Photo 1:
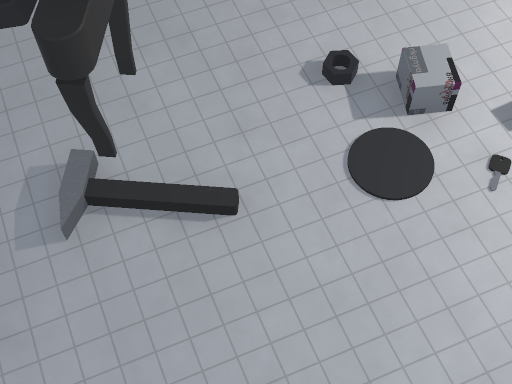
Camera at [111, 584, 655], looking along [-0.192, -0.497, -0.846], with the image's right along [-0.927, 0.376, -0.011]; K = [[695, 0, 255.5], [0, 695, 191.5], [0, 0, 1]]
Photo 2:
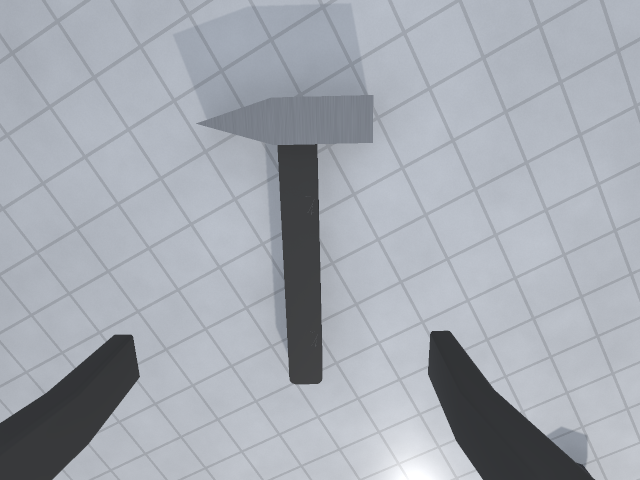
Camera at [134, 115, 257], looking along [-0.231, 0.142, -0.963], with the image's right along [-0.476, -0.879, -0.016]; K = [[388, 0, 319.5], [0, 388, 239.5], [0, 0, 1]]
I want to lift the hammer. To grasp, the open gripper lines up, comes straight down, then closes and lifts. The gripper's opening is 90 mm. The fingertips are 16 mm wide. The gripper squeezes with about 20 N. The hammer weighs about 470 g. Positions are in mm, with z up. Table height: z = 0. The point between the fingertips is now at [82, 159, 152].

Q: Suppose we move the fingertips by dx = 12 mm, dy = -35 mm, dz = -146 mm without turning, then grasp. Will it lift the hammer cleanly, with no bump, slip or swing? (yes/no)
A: no
